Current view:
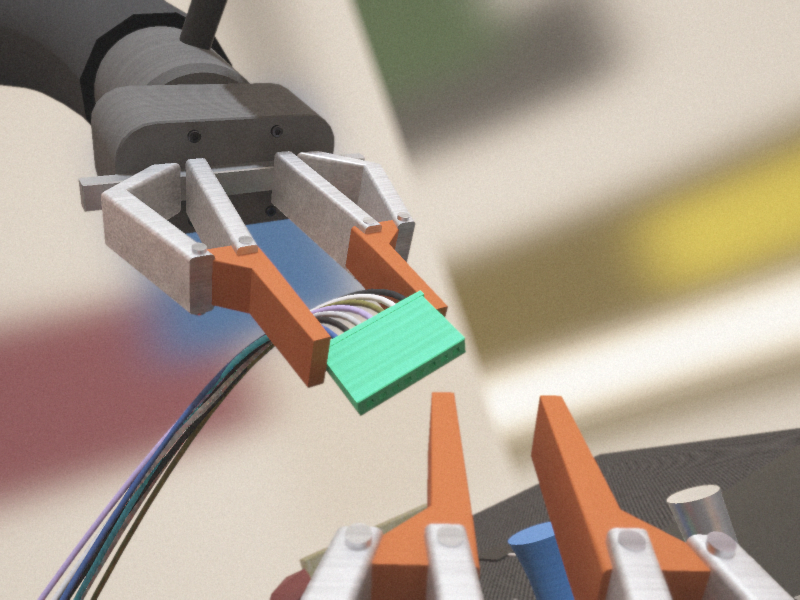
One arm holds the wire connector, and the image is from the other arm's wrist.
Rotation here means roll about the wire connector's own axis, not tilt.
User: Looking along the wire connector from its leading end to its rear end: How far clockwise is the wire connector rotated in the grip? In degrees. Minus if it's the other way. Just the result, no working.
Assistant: -20
